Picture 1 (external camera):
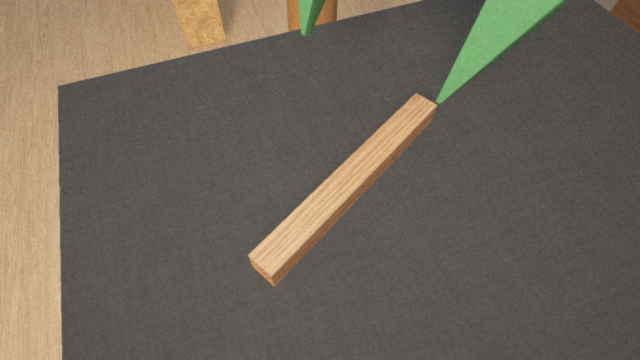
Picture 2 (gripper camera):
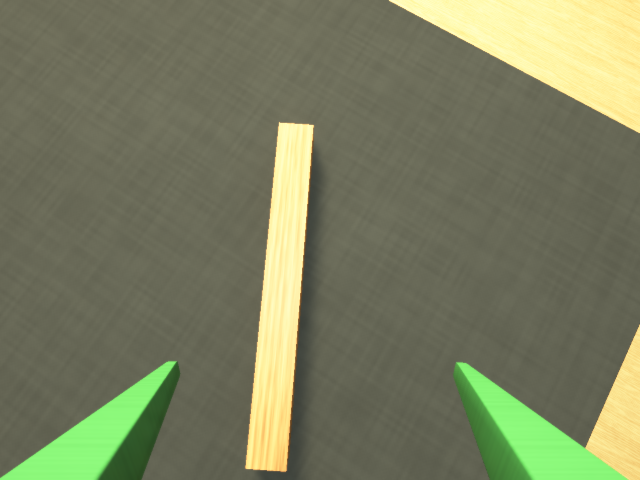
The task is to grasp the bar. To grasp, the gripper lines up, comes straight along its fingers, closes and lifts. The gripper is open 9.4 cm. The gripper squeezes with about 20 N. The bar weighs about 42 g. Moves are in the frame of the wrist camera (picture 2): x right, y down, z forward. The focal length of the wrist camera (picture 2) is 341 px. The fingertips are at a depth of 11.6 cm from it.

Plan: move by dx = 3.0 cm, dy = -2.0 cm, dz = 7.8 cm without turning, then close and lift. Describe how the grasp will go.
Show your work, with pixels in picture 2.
Open fingertips: (288, 280) and (453, 281)
Their height above the table: 0.5 cm
Way in: a finger hits the bar at (280, 305).
Answer: A finger hits the bar on the way in.

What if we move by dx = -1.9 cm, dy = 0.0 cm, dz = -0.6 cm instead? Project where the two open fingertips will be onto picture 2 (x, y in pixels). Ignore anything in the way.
(112, 375) and (404, 376)

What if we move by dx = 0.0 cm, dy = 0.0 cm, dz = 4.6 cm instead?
(218, 331) and (416, 332)

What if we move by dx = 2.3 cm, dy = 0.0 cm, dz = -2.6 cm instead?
(224, 403) and (576, 404)

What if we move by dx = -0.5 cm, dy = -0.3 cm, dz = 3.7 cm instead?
(202, 330) and (411, 331)
